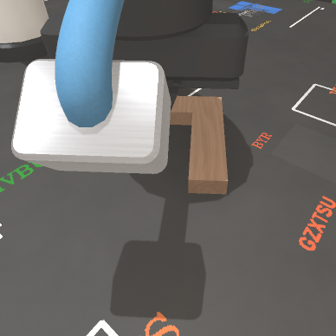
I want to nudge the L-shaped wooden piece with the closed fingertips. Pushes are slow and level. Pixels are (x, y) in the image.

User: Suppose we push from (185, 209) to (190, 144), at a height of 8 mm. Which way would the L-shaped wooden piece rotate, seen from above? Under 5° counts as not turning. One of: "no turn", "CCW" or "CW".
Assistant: no turn
